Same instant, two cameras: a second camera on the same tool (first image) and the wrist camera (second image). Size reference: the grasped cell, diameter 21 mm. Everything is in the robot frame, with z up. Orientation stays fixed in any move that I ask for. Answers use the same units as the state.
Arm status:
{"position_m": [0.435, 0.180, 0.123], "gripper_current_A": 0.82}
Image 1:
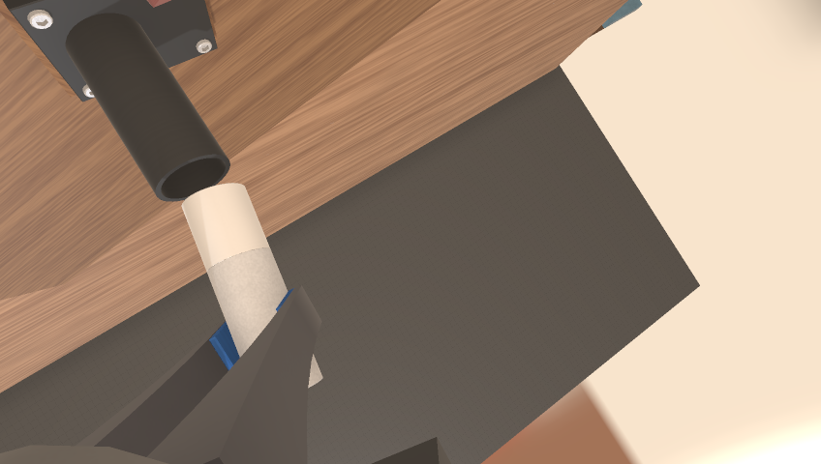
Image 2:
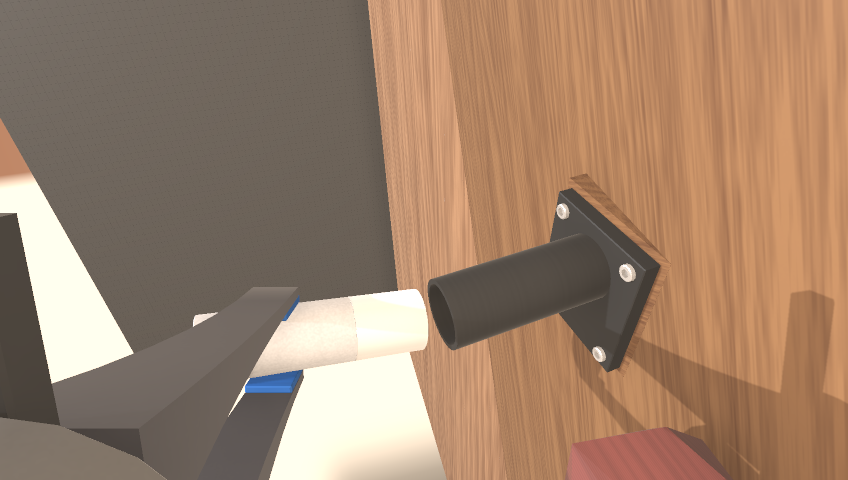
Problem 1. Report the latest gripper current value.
0.82 A

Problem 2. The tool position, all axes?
[0.435, 0.180, 0.123]

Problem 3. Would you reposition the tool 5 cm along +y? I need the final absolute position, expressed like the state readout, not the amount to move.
[0.435, 0.230, 0.123]
